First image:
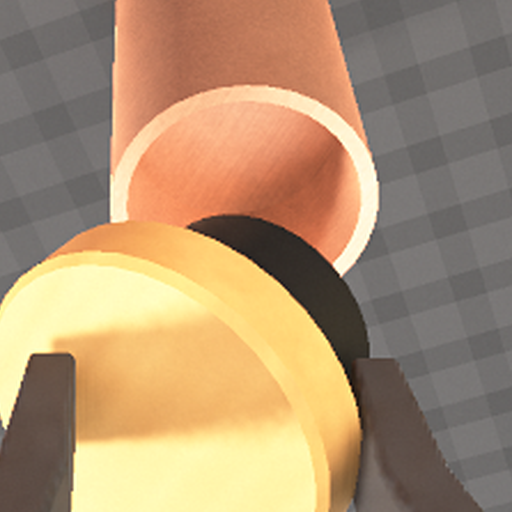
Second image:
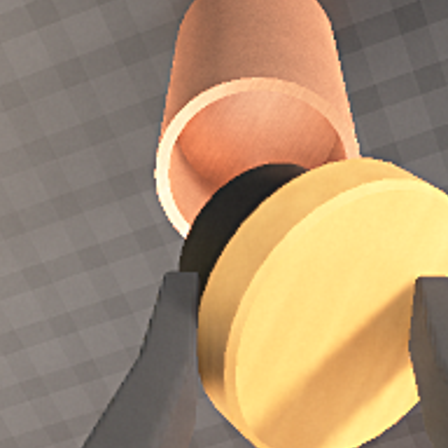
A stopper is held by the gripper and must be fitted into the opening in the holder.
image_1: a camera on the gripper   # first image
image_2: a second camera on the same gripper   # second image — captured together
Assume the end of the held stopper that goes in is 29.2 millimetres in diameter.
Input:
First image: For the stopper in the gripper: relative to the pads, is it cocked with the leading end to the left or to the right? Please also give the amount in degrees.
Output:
33° right

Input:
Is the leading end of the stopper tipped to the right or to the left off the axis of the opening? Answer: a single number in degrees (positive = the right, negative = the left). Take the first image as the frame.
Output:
32

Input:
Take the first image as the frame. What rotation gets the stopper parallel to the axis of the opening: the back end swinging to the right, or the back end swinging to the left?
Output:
right

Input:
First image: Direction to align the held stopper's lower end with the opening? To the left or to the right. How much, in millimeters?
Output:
0.0 mm

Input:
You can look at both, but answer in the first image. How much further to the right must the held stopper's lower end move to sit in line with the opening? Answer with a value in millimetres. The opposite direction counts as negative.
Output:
0.0

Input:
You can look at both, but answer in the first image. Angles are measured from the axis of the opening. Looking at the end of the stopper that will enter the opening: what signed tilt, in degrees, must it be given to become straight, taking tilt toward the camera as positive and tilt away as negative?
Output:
6°

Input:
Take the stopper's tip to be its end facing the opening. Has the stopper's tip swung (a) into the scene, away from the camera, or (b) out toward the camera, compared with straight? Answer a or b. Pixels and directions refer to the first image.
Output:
a
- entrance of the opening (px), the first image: [243, 206]
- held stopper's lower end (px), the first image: [257, 324]
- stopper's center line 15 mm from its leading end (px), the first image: [188, 391]
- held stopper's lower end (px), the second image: [260, 250]
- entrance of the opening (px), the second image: [258, 175]
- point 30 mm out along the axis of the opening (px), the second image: [260, 264]
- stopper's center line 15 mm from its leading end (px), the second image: [321, 297]
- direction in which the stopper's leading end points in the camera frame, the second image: [-0.52, -0.38, 0.76]
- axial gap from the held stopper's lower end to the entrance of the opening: 26.0 mm
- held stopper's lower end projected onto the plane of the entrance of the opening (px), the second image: [258, 175]
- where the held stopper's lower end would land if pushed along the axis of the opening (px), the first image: [243, 206]
